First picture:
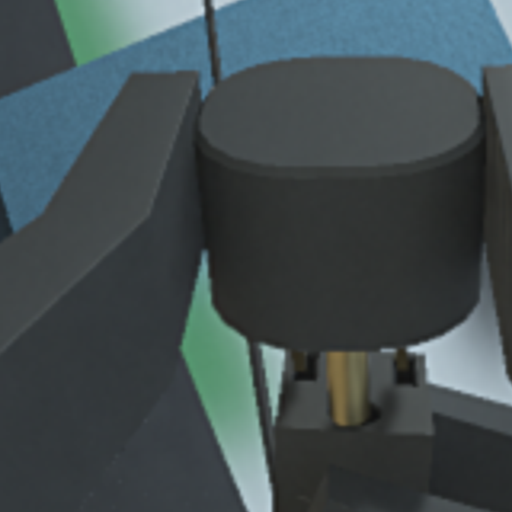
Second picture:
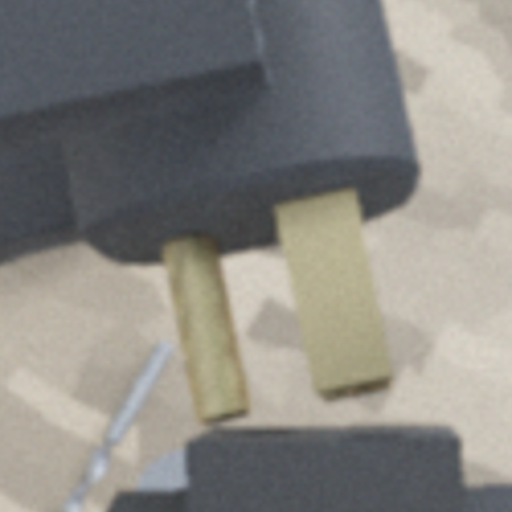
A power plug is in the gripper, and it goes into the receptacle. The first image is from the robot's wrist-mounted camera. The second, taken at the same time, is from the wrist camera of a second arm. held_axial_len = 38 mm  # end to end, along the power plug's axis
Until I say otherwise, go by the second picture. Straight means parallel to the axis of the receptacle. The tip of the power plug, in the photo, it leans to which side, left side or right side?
right

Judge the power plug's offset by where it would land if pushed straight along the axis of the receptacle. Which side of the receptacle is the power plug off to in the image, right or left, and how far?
Left, 2.6 mm

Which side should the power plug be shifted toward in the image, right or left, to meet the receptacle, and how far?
Right, 2.6 mm

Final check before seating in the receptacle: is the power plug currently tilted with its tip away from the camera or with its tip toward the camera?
It is tilted with its tip 5° toward the camera.

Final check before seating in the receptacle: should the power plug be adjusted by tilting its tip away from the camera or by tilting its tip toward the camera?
It should be adjusted by tilting its tip 5° away from the camera.

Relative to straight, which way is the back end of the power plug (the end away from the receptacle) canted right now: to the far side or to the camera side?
Far side

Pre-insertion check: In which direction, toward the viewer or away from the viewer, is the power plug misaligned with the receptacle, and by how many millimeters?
Away from the viewer, 0.7 mm

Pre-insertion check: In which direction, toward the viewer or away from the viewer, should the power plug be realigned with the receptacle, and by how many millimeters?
Toward the viewer, 0.7 mm

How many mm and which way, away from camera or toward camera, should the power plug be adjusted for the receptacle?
0.7 mm toward the camera.
